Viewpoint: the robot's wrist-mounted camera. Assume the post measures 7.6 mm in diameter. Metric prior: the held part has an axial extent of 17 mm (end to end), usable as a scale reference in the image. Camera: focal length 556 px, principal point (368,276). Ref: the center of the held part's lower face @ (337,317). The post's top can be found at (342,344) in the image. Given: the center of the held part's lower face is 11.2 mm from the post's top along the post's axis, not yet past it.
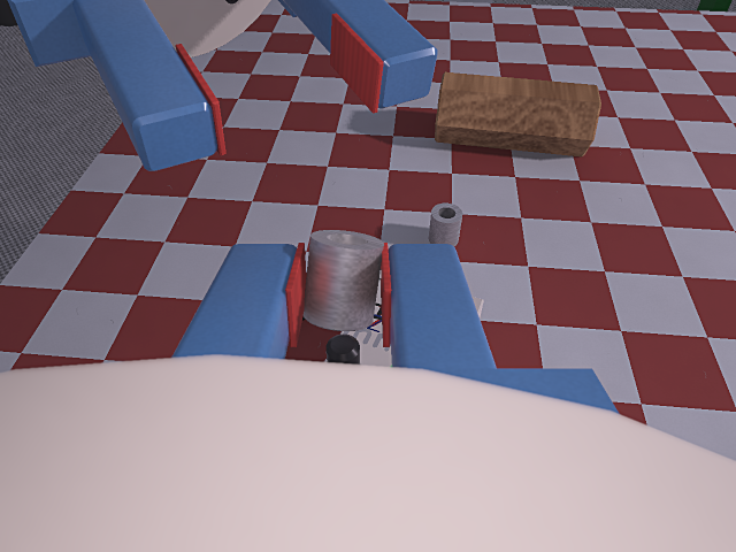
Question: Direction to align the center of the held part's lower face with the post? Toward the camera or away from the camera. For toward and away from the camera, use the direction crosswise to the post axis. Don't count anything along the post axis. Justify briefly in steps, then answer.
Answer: Lower end at (337,317), post at (342,344)
Gap along the axis ≈ 11.2 mm
Pushed straight on, it lands at (339,350)
Its miss has a component of 5.5 px toward the camera
Scale that way ≈ 3.68 px/mm
Offset = 5.5 / 3.68 = 1.5 mm
Answer: Away
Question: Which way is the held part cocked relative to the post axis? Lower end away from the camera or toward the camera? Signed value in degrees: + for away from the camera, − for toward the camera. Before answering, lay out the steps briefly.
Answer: If it were straight, the held part would be seen about 40° from end-on
It's seen about 68° from end-on
Its top leans 68 - 40 = 28° away from the camera, so its lower end points toward the camera
Answer: -28
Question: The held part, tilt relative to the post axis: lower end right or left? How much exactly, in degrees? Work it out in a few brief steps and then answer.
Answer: Lower end at (337,317)
10 mm back along its center line: (343,271)
If it were straight, that would be at (335,284)
The difference has a component of 8.6 px right
At about 5.12 px/mm, that's 8.6 / 5.12 = 1.7 mm
Its top leans asin(1.7 / 10) = 10° that way, so its lower end points left
Answer: 10° left
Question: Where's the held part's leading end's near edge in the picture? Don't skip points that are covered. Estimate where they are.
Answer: (341,331)
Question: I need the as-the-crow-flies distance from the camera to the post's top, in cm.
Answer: 12.4 cm
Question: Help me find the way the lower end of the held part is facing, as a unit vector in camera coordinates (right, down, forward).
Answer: [-0.13, 0.95, 0.29]
